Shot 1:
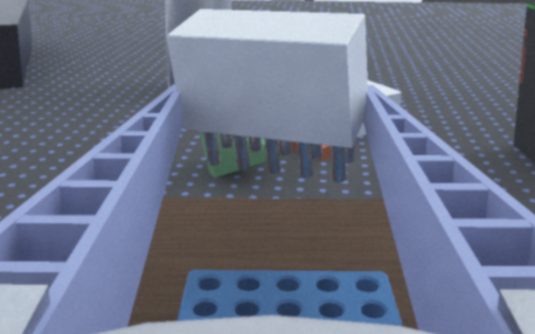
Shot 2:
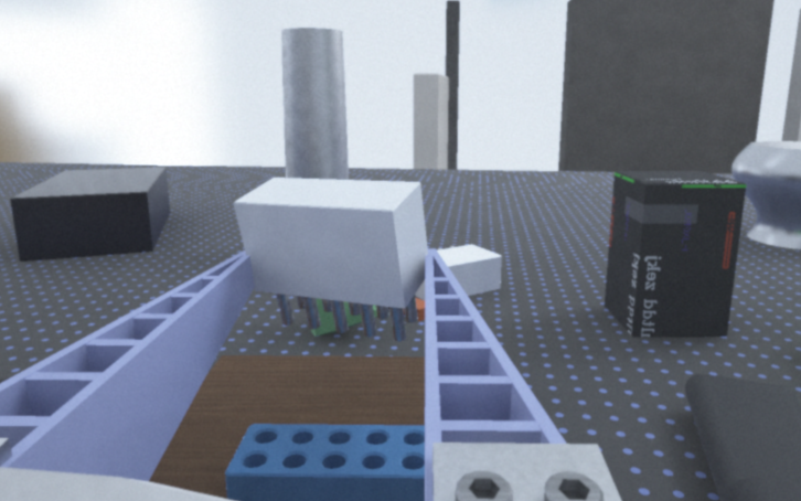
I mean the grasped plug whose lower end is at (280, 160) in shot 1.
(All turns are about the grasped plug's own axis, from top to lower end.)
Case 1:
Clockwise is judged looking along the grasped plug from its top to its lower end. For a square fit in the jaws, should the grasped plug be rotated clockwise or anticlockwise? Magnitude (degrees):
anticlockwise, 20°
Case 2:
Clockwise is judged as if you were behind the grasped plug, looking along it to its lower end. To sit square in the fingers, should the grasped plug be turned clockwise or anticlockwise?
anticlockwise
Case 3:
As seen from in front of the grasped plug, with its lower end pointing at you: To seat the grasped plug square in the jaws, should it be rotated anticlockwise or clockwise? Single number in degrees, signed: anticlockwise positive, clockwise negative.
-20
